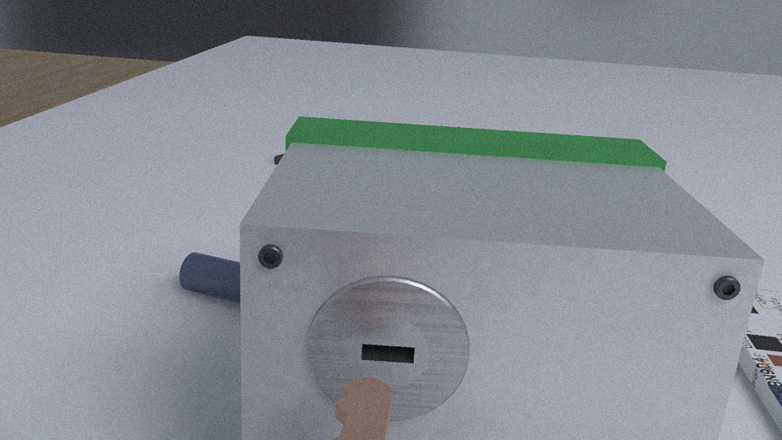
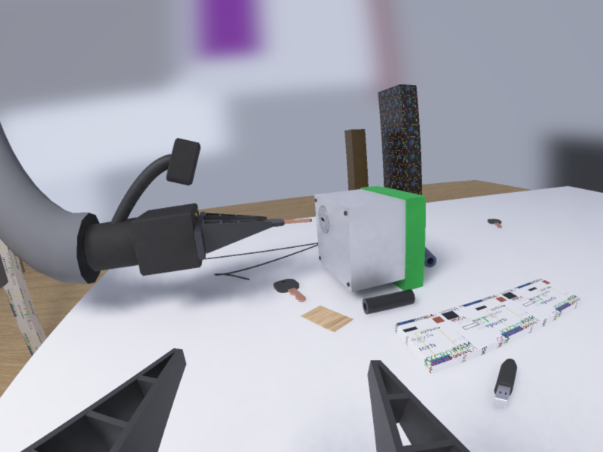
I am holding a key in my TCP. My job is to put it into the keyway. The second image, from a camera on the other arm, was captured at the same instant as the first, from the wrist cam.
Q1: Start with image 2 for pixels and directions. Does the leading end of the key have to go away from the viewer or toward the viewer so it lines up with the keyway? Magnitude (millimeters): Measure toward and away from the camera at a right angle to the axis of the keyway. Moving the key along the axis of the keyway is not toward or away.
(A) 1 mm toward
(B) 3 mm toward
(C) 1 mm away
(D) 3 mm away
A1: B
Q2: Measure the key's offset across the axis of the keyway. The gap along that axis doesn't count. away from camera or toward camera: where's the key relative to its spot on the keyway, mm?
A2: away from camera, 3 mm
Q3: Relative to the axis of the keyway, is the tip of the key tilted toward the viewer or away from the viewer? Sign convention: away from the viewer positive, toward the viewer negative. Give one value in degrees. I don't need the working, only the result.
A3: -2.2
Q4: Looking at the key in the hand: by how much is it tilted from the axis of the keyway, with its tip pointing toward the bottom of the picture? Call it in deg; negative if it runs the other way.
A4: +4.2
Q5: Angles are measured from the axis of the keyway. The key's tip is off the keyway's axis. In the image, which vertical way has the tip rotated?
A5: Down
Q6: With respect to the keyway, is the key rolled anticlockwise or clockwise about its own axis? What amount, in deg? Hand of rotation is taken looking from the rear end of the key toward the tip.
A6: Anticlockwise, 2.2°
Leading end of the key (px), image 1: [367, 384]
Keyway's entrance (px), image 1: [387, 353]
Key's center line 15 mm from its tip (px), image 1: [356, 434]
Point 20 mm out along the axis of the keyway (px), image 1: [383, 419]
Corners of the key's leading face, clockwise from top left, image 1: [359, 376], [375, 377], [375, 391], [359, 390]
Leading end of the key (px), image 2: [311, 220]
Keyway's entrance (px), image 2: [322, 219]
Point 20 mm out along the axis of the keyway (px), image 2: [304, 222]
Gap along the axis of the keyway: 11 mm
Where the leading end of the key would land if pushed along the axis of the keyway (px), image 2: [321, 218]
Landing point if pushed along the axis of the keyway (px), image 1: [370, 350]
